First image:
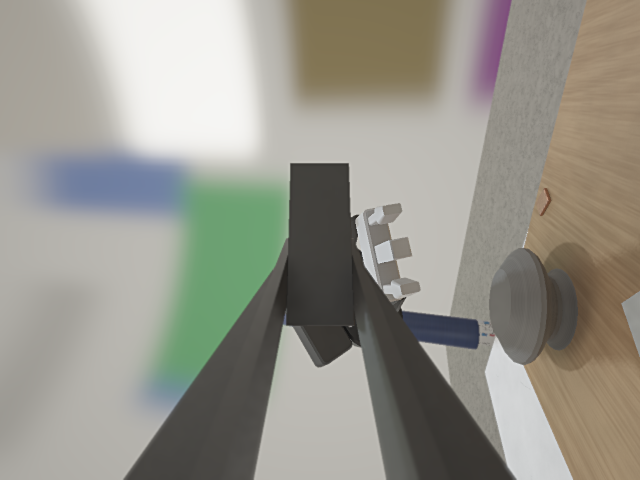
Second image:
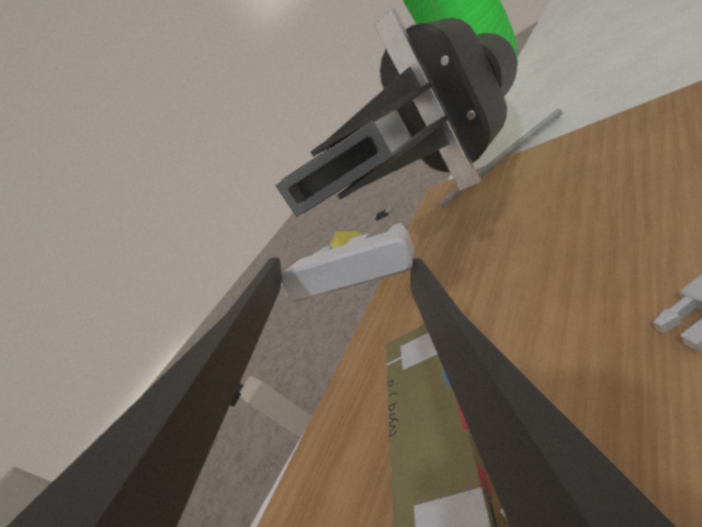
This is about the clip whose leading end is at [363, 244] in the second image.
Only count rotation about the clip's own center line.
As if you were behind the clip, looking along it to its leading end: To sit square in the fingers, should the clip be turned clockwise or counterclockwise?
Clockwise
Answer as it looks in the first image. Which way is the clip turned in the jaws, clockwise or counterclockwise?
Clockwise
